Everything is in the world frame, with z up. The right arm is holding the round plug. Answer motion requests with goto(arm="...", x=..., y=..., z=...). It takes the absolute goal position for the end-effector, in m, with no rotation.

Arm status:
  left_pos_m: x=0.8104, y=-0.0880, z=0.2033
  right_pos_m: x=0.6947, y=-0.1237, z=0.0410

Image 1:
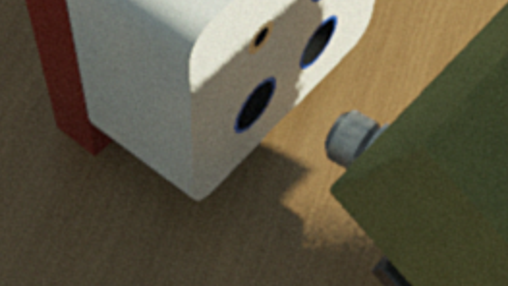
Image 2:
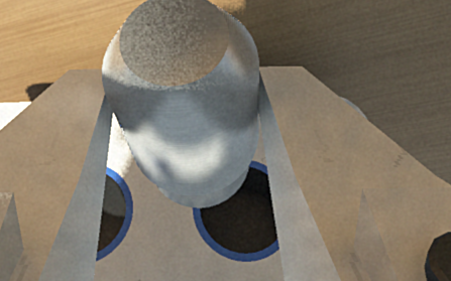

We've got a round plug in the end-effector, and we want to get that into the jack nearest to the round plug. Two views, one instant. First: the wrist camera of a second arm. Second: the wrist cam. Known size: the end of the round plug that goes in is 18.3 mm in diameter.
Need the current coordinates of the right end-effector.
x=0.6947, y=-0.1237, z=0.0410
